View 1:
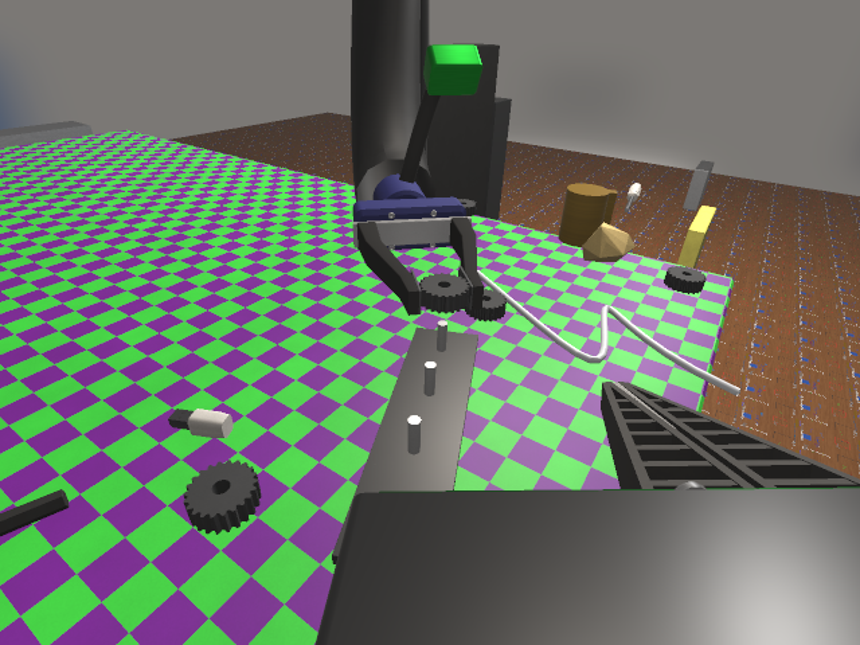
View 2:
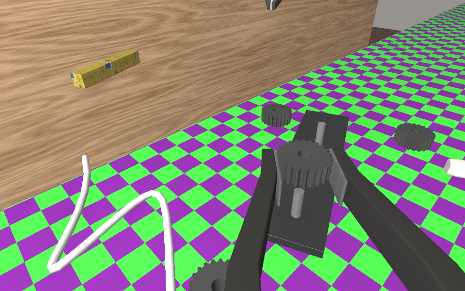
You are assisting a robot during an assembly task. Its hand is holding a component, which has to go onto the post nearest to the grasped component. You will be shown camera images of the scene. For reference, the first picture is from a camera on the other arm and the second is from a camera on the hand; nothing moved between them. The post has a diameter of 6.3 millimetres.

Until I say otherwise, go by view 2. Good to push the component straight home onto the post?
Yes. It's lined up and straight, so push it straight on.
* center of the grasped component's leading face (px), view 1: [443, 300]
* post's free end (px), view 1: [442, 323]
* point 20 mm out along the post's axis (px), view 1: [444, 295]
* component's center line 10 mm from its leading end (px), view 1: [444, 286]
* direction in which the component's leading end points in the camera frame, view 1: [-0.03, 0.85, 0.52]
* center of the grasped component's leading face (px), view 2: [302, 170]
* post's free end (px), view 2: [299, 191]
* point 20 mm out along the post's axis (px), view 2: [302, 165]
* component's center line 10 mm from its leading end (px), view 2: [304, 156]
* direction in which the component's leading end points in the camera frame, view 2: [0.02, 0.83, 0.55]
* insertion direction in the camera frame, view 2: [0.02, 0.83, 0.56]
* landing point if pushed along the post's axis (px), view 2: [299, 191]
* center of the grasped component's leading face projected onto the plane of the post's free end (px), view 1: [442, 323]
